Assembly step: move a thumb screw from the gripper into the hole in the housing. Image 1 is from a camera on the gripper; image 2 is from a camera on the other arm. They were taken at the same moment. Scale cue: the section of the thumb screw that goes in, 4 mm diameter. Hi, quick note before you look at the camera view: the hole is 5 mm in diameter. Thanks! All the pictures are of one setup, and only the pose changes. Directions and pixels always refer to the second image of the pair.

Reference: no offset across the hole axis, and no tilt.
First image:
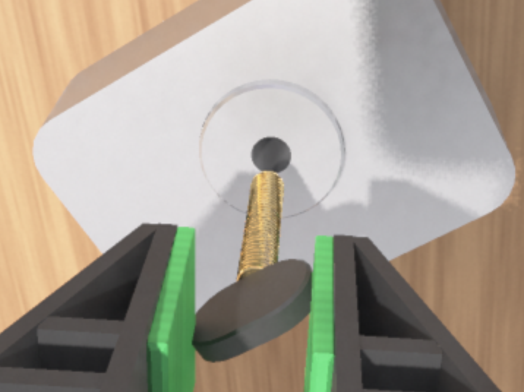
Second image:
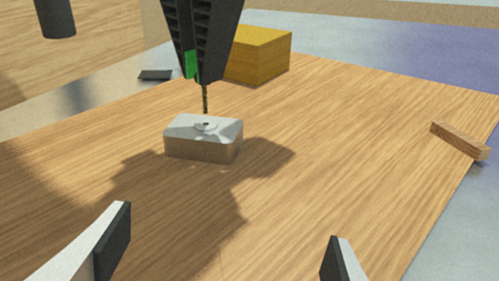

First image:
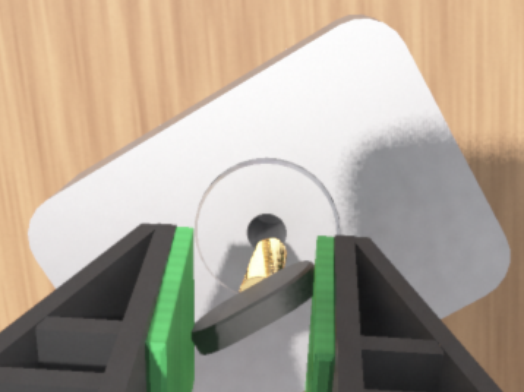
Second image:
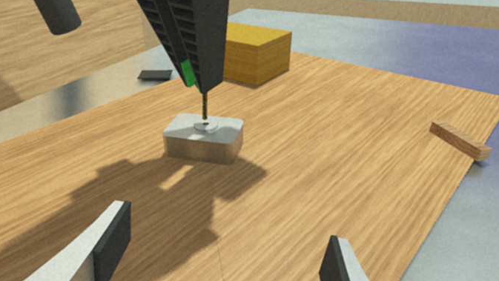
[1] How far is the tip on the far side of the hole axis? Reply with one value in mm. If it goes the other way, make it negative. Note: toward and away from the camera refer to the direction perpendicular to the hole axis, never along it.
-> -1.4
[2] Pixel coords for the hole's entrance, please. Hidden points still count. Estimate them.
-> x=205, y=123
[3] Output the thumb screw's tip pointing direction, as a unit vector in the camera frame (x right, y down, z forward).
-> [-0.02, 0.87, 0.49]
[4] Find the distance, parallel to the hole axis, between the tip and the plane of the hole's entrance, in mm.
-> 4.5 mm
